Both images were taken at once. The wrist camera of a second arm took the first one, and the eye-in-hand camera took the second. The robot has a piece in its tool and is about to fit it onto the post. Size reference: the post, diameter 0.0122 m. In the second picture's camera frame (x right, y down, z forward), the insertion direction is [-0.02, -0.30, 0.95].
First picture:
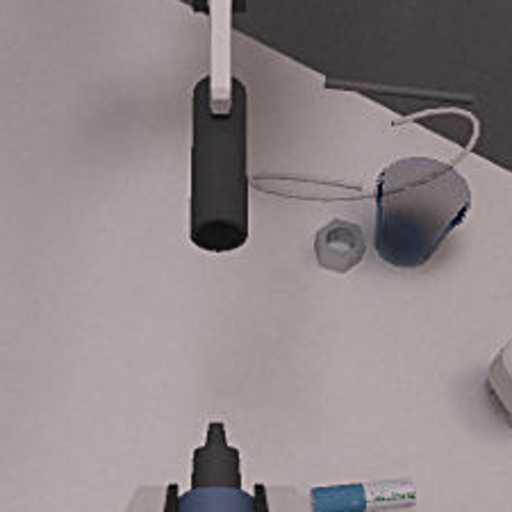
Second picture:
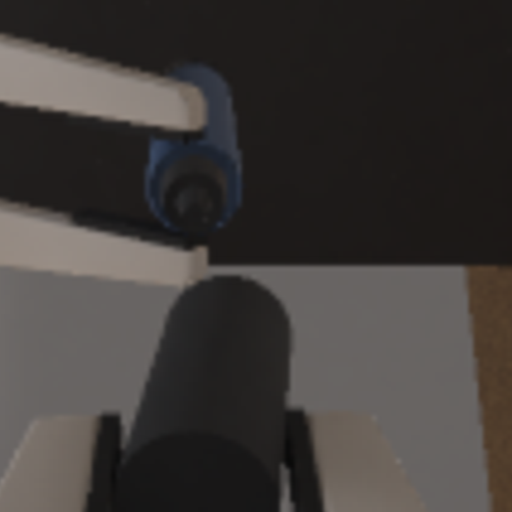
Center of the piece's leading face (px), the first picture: (218, 236)
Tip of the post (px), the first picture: (216, 424)
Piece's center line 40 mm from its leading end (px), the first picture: (219, 123)
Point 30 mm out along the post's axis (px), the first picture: (216, 320)
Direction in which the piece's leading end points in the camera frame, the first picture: [-0.01, 0.94, -0.33]
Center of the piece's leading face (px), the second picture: (228, 335)
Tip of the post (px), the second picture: (194, 213)
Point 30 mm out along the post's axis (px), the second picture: (194, 263)
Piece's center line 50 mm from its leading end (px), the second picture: (195, 505)
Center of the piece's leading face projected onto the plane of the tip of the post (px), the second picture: (220, 217)
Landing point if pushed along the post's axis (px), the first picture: (219, 432)
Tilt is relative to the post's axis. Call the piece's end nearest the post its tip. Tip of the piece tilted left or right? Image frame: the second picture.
Right
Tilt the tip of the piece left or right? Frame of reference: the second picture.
Left
